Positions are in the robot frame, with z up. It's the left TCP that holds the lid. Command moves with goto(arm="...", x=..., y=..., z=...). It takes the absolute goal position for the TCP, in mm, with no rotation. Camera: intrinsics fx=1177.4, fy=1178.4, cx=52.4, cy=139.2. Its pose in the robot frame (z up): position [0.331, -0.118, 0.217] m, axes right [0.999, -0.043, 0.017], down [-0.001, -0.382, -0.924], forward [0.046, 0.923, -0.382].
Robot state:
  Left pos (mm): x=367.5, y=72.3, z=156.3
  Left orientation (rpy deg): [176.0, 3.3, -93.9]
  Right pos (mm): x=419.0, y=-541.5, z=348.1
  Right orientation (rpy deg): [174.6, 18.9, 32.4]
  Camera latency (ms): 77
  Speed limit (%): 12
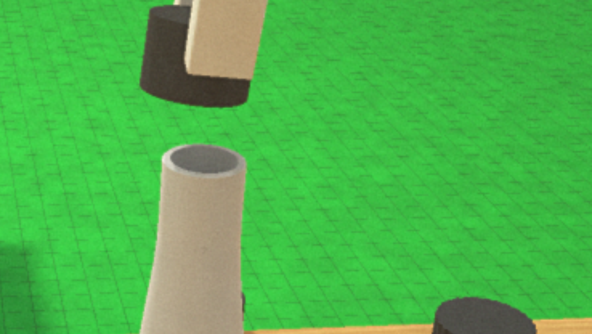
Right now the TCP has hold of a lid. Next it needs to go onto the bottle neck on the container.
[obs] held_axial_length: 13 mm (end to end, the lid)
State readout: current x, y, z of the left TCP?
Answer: x=367.5, y=72.3, z=156.3
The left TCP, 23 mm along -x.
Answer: goto(arm="left", x=344.5, y=72.3, z=156.3)
